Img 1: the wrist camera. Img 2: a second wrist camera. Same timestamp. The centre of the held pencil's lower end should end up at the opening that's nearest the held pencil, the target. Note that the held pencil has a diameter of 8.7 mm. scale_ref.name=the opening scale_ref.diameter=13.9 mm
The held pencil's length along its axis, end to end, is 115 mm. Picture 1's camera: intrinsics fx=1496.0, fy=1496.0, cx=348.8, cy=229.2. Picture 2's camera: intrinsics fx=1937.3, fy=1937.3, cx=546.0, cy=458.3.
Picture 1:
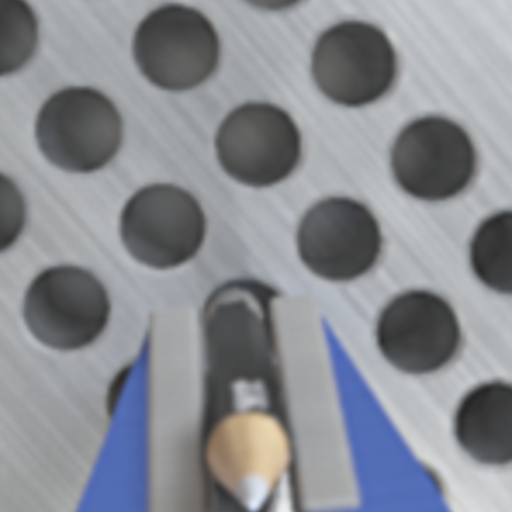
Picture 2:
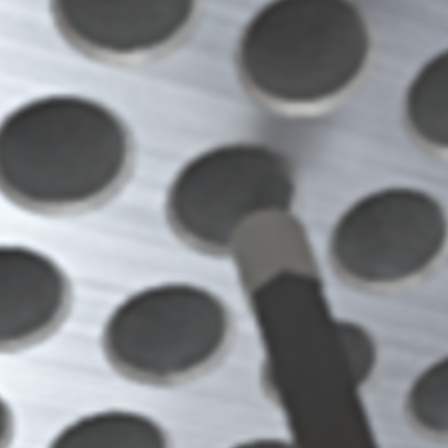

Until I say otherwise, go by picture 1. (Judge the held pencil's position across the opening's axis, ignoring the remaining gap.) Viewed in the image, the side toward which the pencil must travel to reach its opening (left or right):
Right

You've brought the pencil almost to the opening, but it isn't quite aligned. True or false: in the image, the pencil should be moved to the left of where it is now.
False

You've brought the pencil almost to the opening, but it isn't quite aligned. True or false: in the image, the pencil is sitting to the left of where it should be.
True

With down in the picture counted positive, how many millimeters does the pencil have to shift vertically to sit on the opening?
2 mm

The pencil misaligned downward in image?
No

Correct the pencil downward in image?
Yes
